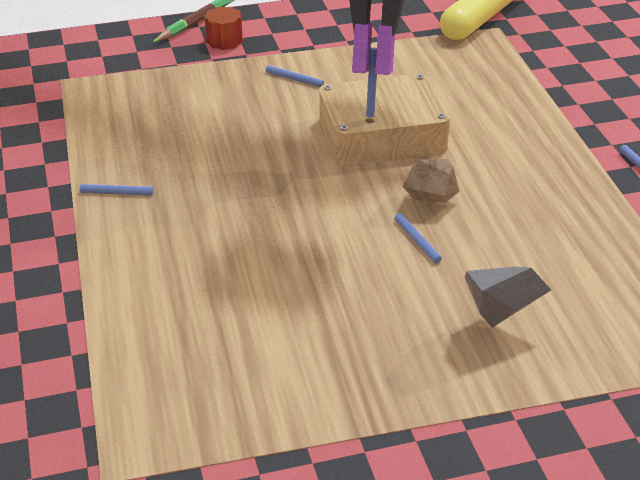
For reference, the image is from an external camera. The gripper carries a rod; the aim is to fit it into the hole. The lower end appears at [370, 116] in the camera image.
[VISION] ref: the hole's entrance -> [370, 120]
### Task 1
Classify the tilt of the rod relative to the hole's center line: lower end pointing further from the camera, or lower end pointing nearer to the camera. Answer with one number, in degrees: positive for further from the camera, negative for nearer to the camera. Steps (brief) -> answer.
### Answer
Lower end at [370, 116]
30 mm back along its center line: [372, 69]
If it were straight, that would be at [371, 72]
The difference has a component of 3.4 px further from the camera
At about 0.87 px/mm, that's 3.4 / 0.87 = 3.9 mm
Its top leans asin(3.9 / 30) = 7° that way, so its lower end points nearer to the camera
Answer: -7

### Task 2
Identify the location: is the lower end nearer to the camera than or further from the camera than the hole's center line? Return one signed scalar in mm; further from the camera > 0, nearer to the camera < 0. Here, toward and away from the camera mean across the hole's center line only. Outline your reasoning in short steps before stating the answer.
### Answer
Lower end at [370, 116], hole at [370, 120]
Gap along the axis ≈ 2.9 mm
Pushed straight in, it lands at [370, 120]
Its miss has a component of 0.0 px nearer to the camera
Scale that way ≈ 0.9 px/mm
Offset = 0.0 / 0.9 = 0.0 mm
Answer: 0.0
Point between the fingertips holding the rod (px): [372, 72]
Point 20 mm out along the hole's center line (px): [370, 91]
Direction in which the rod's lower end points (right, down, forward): [-0.03, 0.85, 0.52]
